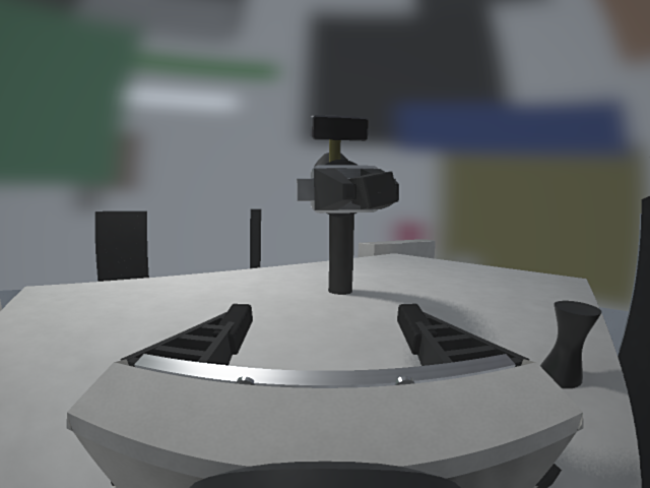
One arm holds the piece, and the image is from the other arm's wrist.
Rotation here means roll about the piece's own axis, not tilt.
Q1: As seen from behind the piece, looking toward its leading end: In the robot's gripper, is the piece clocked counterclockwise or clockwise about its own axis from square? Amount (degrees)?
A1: Clockwise, 13 degrees

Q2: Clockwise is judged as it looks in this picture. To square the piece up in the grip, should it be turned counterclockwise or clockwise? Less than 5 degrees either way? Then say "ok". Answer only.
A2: Clockwise

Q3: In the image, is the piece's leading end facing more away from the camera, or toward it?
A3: Toward
